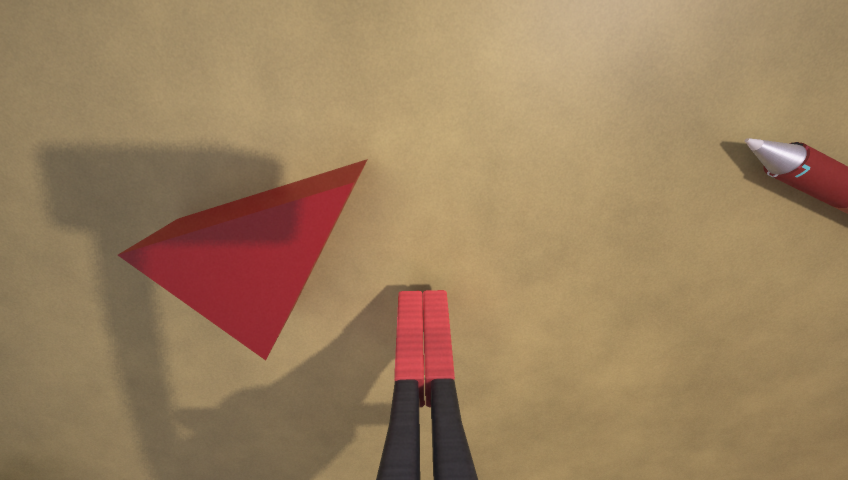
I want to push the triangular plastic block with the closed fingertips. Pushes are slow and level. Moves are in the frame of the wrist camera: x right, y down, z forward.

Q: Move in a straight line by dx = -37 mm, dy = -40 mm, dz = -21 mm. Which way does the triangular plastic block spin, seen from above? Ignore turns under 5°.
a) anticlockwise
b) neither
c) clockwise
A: a
